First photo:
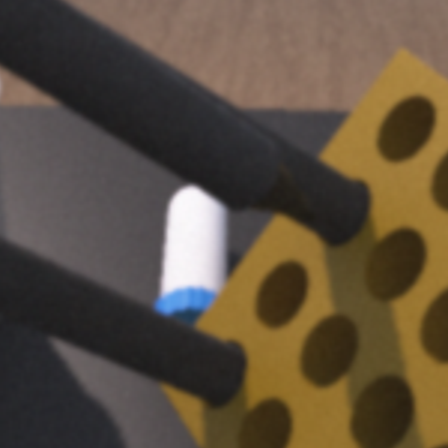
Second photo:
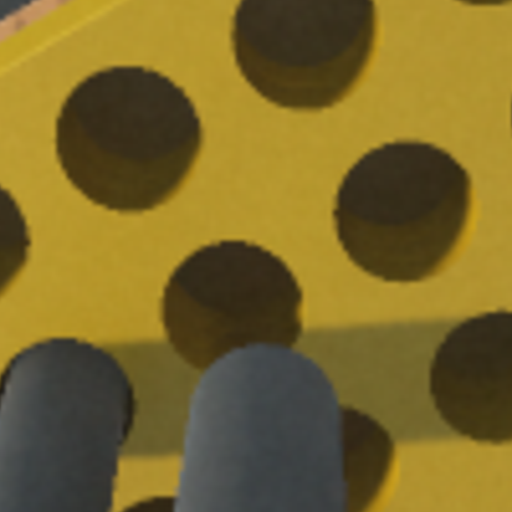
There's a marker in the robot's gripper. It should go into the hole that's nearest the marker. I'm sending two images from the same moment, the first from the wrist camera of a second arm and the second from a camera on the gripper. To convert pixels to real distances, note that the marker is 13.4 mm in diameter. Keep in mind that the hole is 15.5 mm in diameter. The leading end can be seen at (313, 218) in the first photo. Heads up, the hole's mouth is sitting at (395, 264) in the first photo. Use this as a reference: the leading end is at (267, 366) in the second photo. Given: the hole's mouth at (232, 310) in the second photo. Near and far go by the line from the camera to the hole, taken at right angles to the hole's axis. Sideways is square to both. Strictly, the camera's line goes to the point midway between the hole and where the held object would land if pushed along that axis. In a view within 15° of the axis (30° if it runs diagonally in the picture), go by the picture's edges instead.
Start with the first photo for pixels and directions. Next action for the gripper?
Tilt the marker's tail end 3° down in the image, pivoting on its leading end. Move the marker 4.1 mm away from the camera. Then guide it straight in.
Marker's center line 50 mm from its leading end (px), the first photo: (102, 78)
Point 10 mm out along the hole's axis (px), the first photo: (361, 244)
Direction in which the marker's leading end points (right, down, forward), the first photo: [0.66, 0.35, 0.67]
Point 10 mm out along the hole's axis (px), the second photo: (232, 337)
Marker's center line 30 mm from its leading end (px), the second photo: (262, 463)
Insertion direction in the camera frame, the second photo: [-0.03, -0.39, 0.92]
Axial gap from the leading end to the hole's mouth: 26.6 mm
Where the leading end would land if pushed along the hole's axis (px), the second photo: (264, 290)
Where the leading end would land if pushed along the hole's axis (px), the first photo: (406, 274)

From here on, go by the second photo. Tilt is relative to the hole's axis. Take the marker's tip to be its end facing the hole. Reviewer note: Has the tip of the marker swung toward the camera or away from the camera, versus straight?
The tip has swung 2° away from the camera.

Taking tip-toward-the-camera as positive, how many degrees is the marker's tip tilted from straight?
-2 degrees
